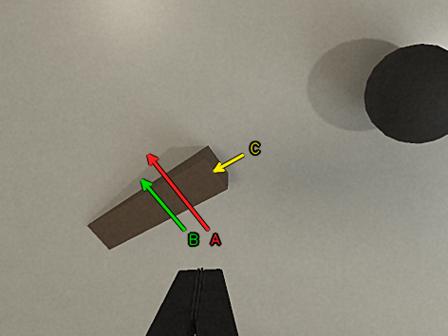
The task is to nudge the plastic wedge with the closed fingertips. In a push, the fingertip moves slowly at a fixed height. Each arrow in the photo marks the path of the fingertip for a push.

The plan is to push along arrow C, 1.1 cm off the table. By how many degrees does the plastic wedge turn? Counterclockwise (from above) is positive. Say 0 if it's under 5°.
0
